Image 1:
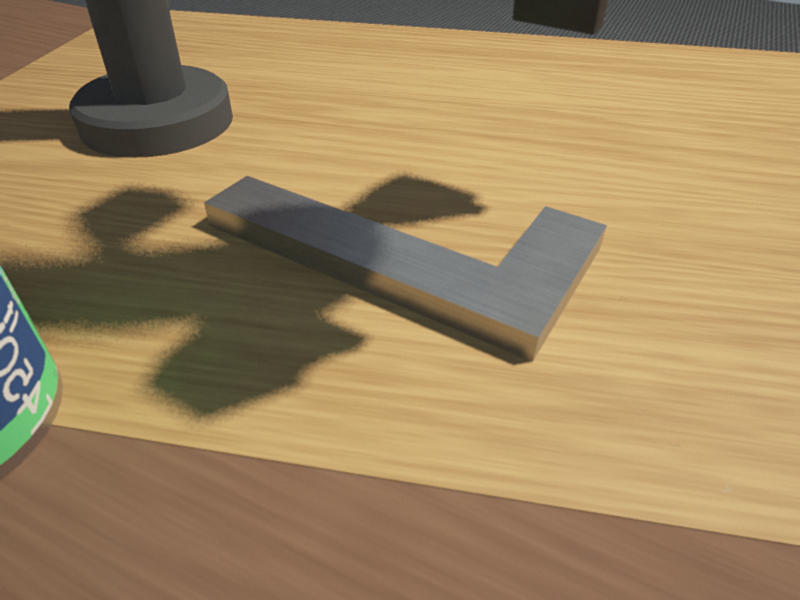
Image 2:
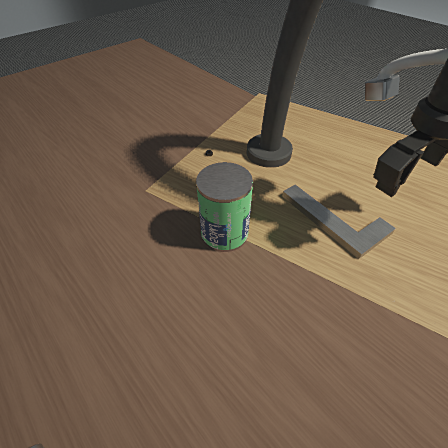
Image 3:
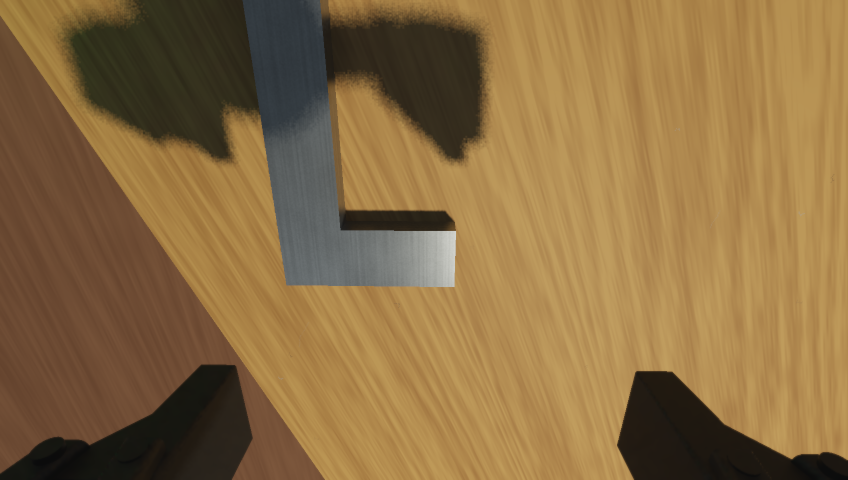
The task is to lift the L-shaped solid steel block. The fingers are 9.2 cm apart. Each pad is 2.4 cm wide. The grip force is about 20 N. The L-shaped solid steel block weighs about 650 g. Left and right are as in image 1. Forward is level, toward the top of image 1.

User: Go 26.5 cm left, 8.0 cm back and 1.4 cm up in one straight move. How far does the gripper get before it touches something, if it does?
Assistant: All the way
